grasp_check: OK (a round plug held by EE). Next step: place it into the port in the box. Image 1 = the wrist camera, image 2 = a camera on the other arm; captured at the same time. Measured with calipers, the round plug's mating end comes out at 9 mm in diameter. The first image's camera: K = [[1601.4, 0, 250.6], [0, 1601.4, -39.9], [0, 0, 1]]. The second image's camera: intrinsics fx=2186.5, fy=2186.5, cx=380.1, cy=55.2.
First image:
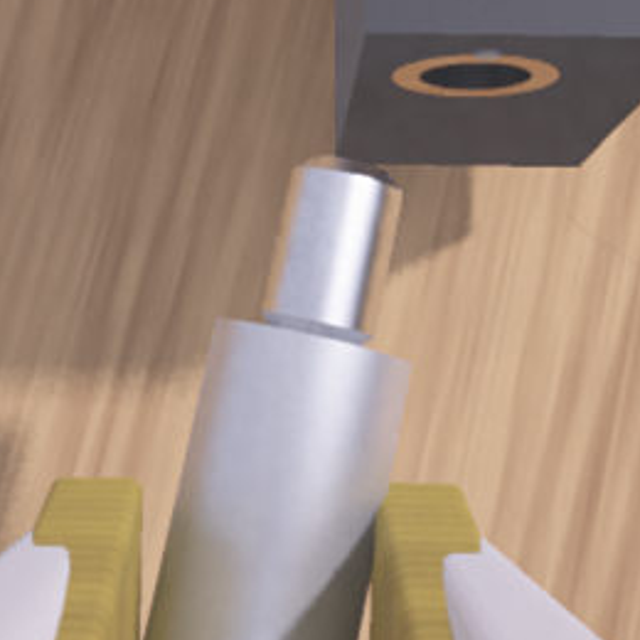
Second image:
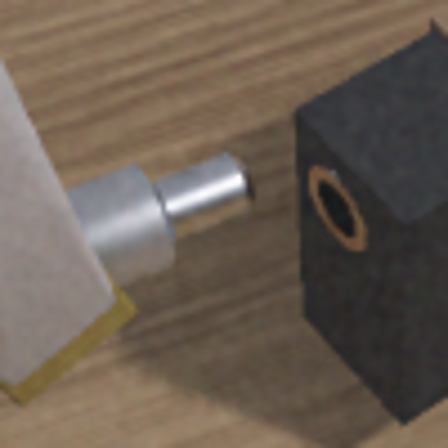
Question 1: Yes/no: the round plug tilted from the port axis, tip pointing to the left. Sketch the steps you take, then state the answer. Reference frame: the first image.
Tip at (350, 166)
30 mm back along its center line: (268, 557)
If it were straight, that would be at (351, 569)
The difference has a component of 83.9 px to the left
At about 13.49 px/mm, that's 83.9 / 13.49 = 6.2 mm
Its rear end leans asin(6.2 / 30) = 12° that way, so its tip points to the right
Final answer: no

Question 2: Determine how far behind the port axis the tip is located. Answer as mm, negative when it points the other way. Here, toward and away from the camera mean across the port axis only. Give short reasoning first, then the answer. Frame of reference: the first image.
The first image: tip at (350, 166), port at (475, 76)
The second image: tip at (246, 178), port at (337, 208)
Let g be the gap along the axis, d the offset away from the first image's camera, and s the offset to the right in the first image
s ≈ -10.2 mm
In the first image it looks 7.0 mm out along the axis: 0.97 g + 0.25 d + 0.01 s = 7.0
In the second image it looks -10.3 mm across the axis (down is positive): 0.61 d + 0.79 s = -10.3
Solving: g = 8.3 mm, d = -3.7 mm
Final answer: -3.7
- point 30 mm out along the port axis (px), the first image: (486, 455)
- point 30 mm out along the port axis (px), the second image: (160, 314)
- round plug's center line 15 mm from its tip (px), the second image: (147, 217)
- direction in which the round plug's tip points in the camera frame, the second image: [0.90, -0.34, 0.26]
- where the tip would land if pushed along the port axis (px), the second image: (293, 151)
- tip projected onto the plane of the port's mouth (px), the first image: (350, 66)
